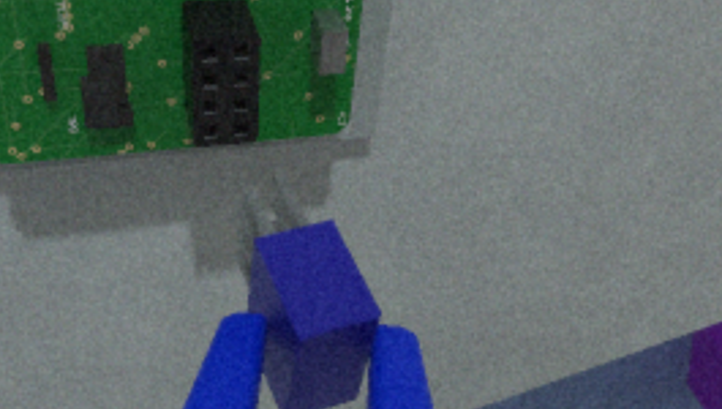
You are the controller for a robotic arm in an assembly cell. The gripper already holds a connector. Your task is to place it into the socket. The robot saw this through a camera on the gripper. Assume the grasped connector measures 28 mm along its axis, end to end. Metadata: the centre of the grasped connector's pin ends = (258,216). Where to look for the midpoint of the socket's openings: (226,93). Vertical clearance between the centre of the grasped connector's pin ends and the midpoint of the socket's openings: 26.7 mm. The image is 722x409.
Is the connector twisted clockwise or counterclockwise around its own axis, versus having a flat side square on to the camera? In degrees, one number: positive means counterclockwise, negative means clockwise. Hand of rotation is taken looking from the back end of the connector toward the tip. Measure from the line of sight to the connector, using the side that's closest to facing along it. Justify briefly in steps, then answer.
Across its tip, its midline runs from (237,221) to (279,211)
Square to the camera, that would run from (238,226) to (279,207)
So it's rolled about 19° clockwise
Answer: -19
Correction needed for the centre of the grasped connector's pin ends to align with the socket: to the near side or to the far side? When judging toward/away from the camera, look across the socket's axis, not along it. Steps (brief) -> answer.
Tip at (258,216), socket at (226,93)
Gap along the axis ≈ 26.7 mm
Pushed straight in, it lands at (227,112)
Its miss has a component of 18.5 px to the far side
Scale that way ≈ 4.94 px/mm
Offset = 18.5 / 4.94 = 3.7 mm
Answer: near side
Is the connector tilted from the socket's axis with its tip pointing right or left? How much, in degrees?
7 degrees left
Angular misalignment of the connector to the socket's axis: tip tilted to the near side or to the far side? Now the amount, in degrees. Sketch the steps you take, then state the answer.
Tip at (258,216)
20 mm back along its center line: (309,325)
If it were straight, that would be at (288,315)
The difference has a component of 18.1 px to the far side
At about 4.85 px/mm, that's 18.1 / 4.85 = 3.7 mm
Its back end leans asin(3.7 / 20) = 11° that way, so its tip points to the near side
Answer: 11 degrees to the near side
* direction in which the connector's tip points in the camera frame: [-0.41, -0.73, 0.55]
